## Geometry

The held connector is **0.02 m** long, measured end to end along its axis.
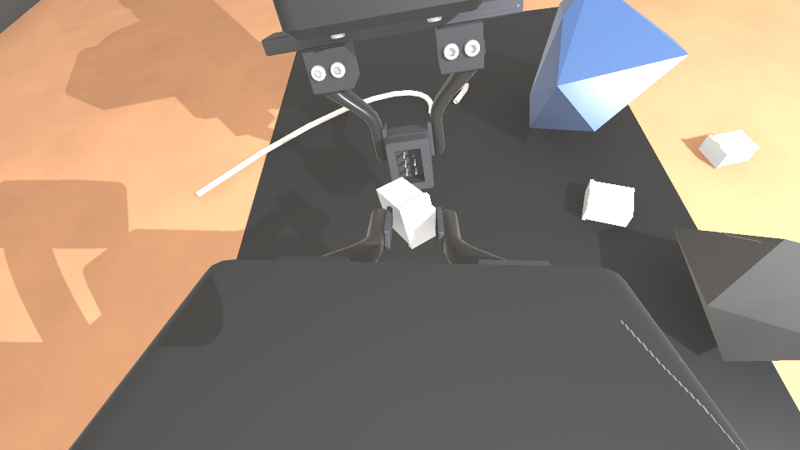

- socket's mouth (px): (410, 167)
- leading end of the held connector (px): (394, 200)
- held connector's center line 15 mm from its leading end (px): (413, 216)
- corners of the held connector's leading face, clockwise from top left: (375, 189), (401, 176), (411, 210), (387, 222)
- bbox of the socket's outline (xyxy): [394, 148, 425, 184]
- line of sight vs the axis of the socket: 23 degrees
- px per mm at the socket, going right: 2.2
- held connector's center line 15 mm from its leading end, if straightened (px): (391, 220)
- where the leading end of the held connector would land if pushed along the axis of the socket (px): (397, 168)

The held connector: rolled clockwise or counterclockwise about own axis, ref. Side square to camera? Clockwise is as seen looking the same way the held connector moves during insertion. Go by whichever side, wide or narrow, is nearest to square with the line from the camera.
clockwise

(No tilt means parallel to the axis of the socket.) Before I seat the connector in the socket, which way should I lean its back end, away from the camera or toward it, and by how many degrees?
Away from the camera, by 5 degrees.

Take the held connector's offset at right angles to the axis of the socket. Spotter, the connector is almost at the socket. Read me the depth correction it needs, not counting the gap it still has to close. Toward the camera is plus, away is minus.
+1 mm

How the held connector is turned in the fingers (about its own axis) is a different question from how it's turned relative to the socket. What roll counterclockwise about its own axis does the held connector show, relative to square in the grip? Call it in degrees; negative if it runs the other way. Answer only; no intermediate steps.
16

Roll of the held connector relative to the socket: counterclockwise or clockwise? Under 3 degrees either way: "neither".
counterclockwise

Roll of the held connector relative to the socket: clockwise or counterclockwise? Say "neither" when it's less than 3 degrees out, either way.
counterclockwise

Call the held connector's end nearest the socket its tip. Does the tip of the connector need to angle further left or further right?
Further right
